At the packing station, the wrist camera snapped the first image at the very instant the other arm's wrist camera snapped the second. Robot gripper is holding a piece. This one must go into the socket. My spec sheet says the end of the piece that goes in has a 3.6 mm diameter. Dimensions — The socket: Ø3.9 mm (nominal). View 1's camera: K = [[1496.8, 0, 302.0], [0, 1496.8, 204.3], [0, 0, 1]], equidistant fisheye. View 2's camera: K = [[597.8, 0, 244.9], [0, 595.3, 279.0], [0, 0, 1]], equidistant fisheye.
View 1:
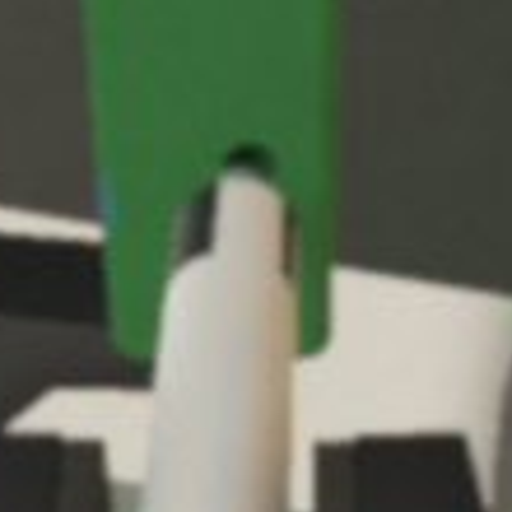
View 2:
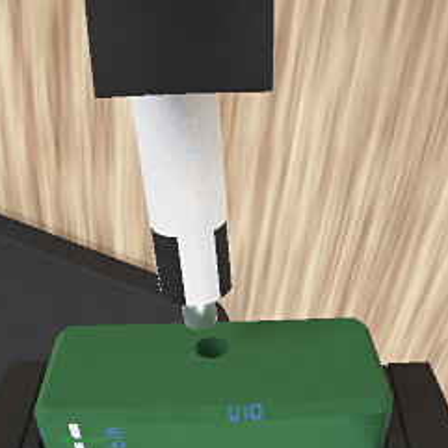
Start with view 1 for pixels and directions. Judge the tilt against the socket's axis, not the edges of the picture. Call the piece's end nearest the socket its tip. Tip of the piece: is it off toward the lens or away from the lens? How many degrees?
Away from the lens, 3°
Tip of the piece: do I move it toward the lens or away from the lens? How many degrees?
Toward the lens, 3°
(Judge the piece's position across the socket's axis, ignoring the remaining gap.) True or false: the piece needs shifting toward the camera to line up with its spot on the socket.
False
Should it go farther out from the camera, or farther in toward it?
Farther out from the camera, 1.0 mm.
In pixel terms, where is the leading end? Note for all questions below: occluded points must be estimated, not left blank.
[240, 190]
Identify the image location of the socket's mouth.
[249, 166]
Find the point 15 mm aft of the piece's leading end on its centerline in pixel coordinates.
[228, 331]
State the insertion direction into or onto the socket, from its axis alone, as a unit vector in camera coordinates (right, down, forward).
[-0.01, -0.60, 0.80]
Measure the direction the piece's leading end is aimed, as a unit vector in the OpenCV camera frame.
[0.01, -0.55, 0.83]
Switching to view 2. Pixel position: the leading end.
[201, 320]
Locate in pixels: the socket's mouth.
[212, 347]
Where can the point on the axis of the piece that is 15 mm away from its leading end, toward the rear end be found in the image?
[185, 195]
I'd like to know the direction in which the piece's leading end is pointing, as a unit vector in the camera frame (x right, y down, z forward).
[0.06, 0.83, 0.55]
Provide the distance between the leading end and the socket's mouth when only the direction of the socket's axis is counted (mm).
4.2
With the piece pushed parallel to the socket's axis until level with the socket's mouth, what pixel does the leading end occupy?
[202, 350]
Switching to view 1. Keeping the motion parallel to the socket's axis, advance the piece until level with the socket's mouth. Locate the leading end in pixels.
[241, 153]
